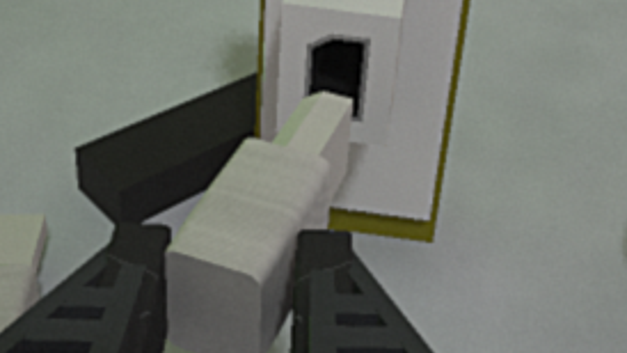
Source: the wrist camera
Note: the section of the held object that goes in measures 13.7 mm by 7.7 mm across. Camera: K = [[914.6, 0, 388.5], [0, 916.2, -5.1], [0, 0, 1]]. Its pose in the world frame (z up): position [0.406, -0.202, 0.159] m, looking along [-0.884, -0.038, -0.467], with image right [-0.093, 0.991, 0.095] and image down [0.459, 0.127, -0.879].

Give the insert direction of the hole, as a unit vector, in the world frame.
[-1.00, 0.00, 0.00]
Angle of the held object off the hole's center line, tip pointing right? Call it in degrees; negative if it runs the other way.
11.5
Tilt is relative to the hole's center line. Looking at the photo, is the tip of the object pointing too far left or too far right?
It's pointing too far right.
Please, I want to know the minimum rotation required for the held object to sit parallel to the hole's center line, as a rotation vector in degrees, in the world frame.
[0, -1, 12]
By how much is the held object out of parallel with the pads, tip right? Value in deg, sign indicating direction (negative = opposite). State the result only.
20.3
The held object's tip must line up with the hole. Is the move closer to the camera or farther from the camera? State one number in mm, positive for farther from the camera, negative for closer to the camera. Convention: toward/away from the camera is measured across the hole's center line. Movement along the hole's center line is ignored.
-3.7
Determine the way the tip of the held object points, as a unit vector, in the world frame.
[-0.98, 0.20, 0.01]
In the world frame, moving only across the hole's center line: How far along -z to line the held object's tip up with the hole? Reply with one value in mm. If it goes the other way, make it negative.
-3.7
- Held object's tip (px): (326, 129)
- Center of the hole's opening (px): (335, 77)
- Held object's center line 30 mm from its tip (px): (240, 266)
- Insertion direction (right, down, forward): [0.09, -0.46, 0.88]
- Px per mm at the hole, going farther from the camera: 5.3
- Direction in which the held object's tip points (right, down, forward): [0.29, -0.44, 0.85]
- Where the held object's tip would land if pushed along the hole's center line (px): (334, 96)
